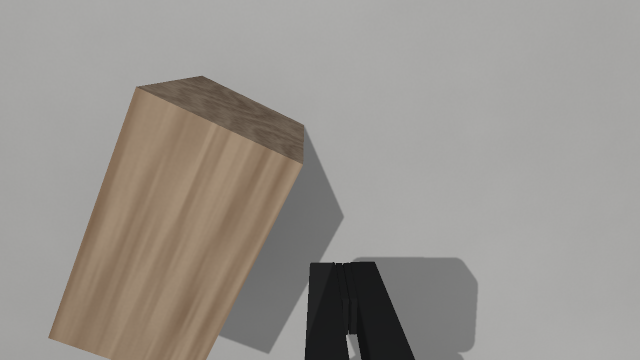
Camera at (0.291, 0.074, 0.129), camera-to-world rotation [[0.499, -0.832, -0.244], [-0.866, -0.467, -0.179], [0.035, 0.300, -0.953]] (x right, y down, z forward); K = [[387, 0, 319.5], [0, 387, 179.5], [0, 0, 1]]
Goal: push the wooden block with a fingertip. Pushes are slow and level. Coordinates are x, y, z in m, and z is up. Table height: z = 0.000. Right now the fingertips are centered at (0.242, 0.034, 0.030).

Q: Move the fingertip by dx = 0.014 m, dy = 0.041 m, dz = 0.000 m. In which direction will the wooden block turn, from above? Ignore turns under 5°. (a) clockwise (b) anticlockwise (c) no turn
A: b
